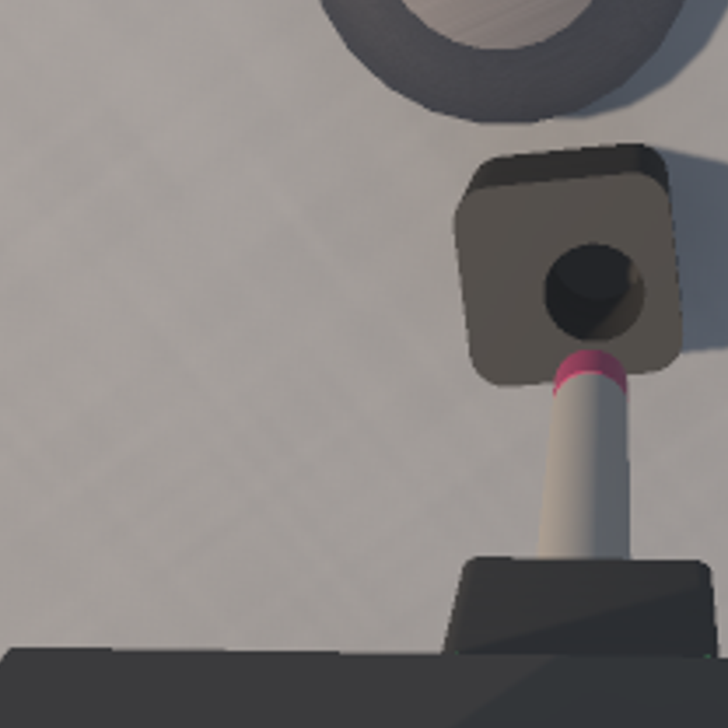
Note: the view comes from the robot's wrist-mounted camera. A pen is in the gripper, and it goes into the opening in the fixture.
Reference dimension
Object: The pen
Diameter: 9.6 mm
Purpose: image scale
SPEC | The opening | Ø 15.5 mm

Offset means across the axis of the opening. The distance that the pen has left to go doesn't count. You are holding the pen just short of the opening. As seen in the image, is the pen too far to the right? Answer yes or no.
Yes

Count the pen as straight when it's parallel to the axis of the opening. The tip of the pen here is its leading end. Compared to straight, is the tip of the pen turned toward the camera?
Yes

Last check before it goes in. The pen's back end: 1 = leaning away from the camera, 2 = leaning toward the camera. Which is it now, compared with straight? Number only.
1

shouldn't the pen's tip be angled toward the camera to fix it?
no

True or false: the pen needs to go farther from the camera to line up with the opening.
False
